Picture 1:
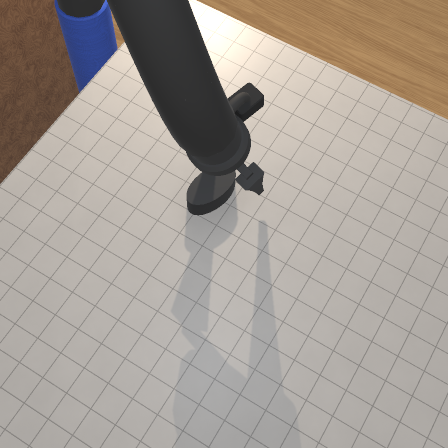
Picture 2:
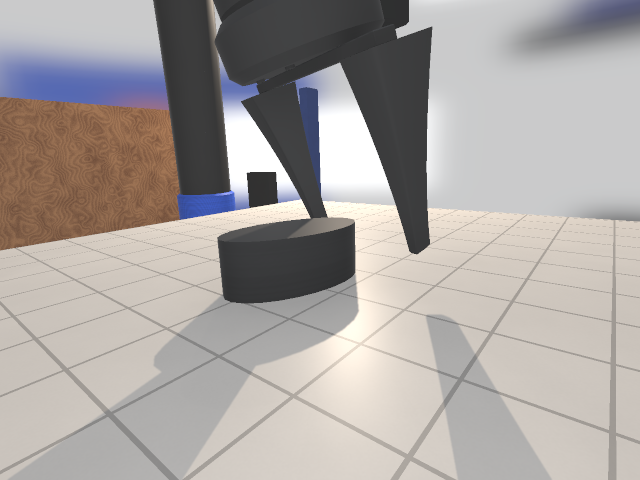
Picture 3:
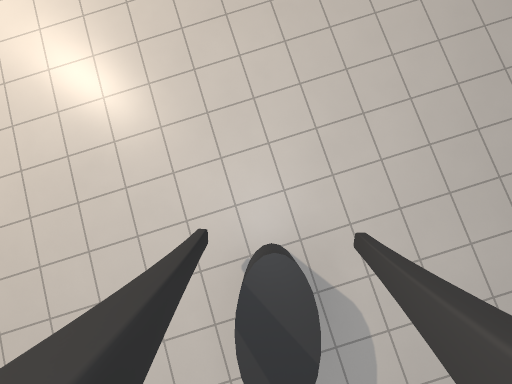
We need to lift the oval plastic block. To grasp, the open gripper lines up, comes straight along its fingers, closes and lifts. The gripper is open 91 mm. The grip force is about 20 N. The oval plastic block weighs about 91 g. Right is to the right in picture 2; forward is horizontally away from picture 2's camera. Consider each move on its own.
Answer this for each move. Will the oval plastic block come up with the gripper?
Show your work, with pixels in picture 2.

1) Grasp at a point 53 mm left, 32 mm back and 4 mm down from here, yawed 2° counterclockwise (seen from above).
Open fingertips: [242, 242] and [320, 277]
Their height above the table: 17 mm
Way in: clear.
The fingers overlap it by 18 mm from their tips.
Width at the pads: 45 mm
Once gripped, the pads press on it about 5° from head-on.
Weight: about 91 g
Center of mass: [293, 254]
The pads can hold that.
Answer: Yes

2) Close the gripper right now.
Open fingertips: [324, 225] and [416, 248]
Their height above the table: 21 mm
Way in: clear.
The fingers overlap it by 14 mm from their tips.
They meet a corner or a slope.
That's too steep for friction to hold.
Answer: No

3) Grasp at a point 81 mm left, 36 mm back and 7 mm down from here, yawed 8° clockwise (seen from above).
Open fingertips: [212, 247] and [241, 292]
Their height above the table: 14 mm
Way in: clear.
The fingers overlap it by 18 mm from their tips.
They only catch its edge, so the first finger pushes it aside.
Answer: No

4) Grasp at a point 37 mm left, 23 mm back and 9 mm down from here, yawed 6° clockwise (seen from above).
Open fingertips: [277, 243] and [341, 282]
Their height above the table: 12 mm
Way in: clear.
The fingers overlap it by 23 mm from their tips.
Width at the pads: 47 mm
Once gripped, the pads press on it head-on.
Weight: about 91 g
Center of mass: [293, 254]
The pads can hold that.
Answer: Yes

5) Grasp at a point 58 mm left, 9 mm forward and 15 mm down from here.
Open fingertips: [250, 243] and [310, 273]
Their height above the table: 6 mm
Way in: a finger hits the oval plastic block at [286, 233].
Answer: No

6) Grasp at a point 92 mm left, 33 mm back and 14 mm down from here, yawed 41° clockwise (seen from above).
Open fingertips: [162, 310] and [237, 255]
Their height above the table: 7 mm
Way in: clear.
Between the pads: nothing. They close 7 mm to the side of it.
Answer: No
